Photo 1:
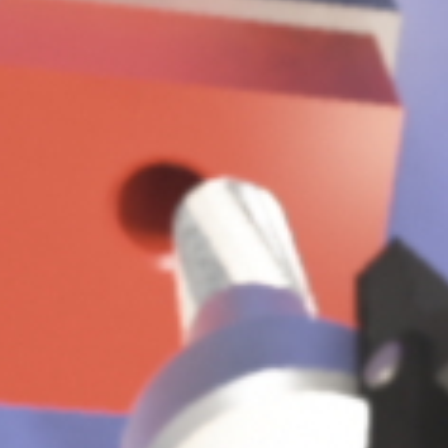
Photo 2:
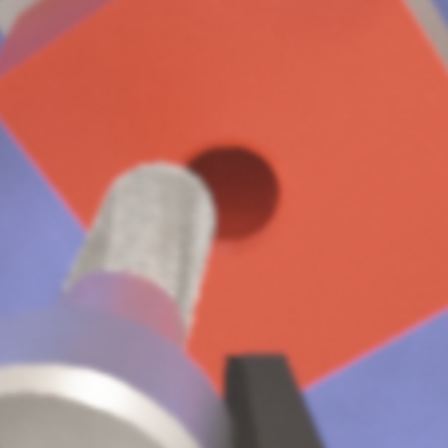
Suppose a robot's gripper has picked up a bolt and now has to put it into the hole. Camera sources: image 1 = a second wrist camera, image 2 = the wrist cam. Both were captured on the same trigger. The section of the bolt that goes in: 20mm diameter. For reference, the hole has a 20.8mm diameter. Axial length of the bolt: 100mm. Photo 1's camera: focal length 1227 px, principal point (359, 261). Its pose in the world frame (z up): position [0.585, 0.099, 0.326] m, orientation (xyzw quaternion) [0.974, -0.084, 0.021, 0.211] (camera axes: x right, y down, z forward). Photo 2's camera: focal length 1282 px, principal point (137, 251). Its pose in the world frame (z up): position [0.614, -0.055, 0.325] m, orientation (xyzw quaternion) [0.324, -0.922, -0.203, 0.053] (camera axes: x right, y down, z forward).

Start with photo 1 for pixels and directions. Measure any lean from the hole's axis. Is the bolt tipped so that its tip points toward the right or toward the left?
Its tip points toward the left.

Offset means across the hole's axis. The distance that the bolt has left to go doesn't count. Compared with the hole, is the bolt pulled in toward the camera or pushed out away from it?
Pulled in

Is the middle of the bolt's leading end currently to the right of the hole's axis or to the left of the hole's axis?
Right

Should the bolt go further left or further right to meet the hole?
left

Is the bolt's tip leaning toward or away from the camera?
It's leaning away from the camera.
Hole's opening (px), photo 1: (165, 213)
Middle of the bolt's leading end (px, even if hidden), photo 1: (227, 228)
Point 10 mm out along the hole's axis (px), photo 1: (162, 232)
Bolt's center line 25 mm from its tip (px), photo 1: (238, 279)
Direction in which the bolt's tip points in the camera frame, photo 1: [-0.17, -0.36, 0.92]
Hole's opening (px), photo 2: (228, 198)
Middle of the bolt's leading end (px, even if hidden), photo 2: (159, 214)
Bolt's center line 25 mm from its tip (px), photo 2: (140, 267)
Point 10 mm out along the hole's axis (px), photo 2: (230, 217)
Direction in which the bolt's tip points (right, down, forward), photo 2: [0.14, -0.37, 0.92]
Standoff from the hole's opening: 23 mm
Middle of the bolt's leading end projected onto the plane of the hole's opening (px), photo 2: (161, 169)
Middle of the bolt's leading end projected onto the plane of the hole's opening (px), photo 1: (229, 185)

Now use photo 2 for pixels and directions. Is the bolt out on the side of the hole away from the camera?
No

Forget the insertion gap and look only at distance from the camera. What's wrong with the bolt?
Too close to the camera.
